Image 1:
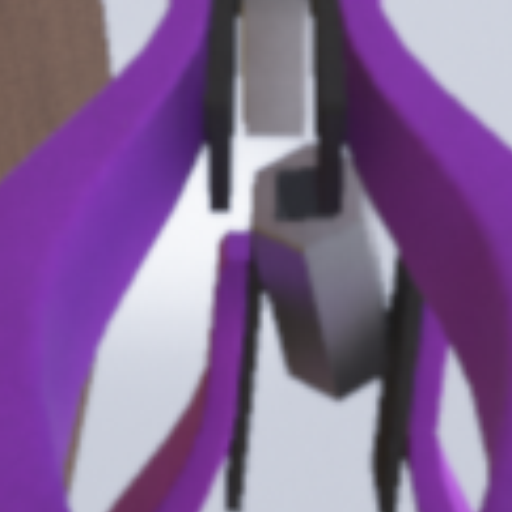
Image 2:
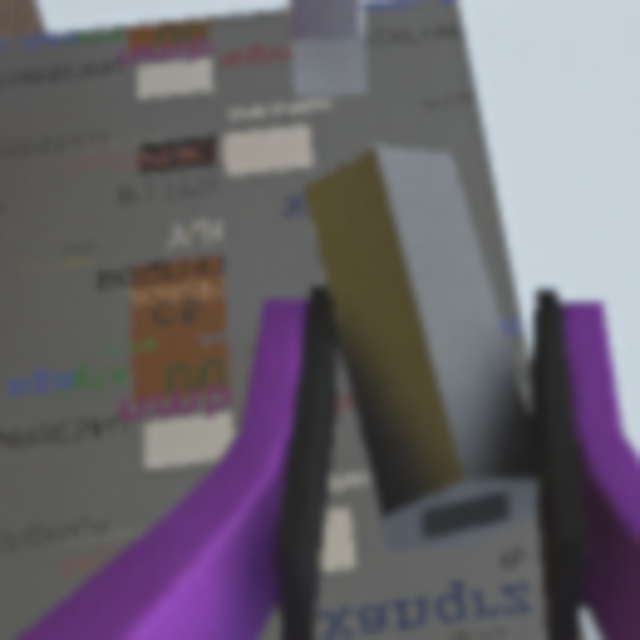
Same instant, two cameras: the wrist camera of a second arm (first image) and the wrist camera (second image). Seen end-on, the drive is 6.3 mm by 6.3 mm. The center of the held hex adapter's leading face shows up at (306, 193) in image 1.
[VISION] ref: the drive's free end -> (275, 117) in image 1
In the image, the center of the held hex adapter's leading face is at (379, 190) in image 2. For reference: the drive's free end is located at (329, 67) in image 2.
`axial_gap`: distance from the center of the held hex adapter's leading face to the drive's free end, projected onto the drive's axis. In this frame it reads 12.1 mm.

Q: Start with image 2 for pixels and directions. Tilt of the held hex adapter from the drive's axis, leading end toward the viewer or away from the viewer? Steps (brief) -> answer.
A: If it were straight, the held hex adapter would be seen about 46° from end-on
It's seen about 58° from end-on
Its back end leans 58 - 46 = 12° away from the viewer, so its leading end points toward the viewer
=> toward
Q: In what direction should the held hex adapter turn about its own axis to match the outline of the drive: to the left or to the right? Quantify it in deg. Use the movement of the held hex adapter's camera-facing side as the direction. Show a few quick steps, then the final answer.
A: Across its leading end, its midline runs from (306, 205) to (451, 175)
Matched to the drive, that would run from (305, 203) to (451, 177)
So it's rolled about 3° to the left
=> 3 degrees right
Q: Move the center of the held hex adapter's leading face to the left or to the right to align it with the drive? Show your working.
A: Leading end at (379, 190), drive at (329, 67)
Gap along the axis ≈ 12.1 mm
Pushed straight on, it lands at (369, 91)
Its miss has a component of 37.4 px to the right
Scale that way ≈ 11.57 px/mm
Offset = 37.4 / 11.57 = 3.2 mm
=> left
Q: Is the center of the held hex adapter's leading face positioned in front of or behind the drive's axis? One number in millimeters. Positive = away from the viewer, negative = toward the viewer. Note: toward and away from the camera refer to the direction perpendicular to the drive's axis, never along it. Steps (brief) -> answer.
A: Image 2: leading end at (379, 190), drive at (329, 67)
Image 1: leading end at (306, 193), drive at (275, 117)
Let g be the gap along the axis, d the offset away from image 2's camera, and s the offset to the right in image 2
s ≈ 3.2 mm
In image 2 it looks 10.2 mm out along the axis: 0.66 g + 0.75 d - 0.01 s = 10.2
In image 1 it looks 7.7 mm out along the axis: 0.78 g - 0.62 d + 0.02 s = 7.7
Solving: g = 12.1 mm, d = 3.0 mm
=> 3.0
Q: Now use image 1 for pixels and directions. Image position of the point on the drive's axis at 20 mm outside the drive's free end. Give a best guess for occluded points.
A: (275, 270)
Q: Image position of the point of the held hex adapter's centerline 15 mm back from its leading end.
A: (324, 276)
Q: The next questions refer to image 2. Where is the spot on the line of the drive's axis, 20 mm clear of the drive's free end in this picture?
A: (342, 239)
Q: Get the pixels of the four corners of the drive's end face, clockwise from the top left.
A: (290, 41), (365, 37), (367, 93), (295, 97)
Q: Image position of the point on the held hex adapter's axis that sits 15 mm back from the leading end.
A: (421, 348)
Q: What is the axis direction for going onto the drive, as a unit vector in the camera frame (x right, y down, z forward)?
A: [-0.12, -0.76, 0.64]
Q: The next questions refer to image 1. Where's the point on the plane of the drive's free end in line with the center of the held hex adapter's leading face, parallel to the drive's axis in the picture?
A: (307, 99)
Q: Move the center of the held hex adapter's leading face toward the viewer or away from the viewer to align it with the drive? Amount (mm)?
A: 3.0 mm toward
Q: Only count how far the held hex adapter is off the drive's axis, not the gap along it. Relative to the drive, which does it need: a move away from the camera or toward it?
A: toward
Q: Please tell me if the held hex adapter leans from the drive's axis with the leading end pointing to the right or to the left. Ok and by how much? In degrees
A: 8 degrees left
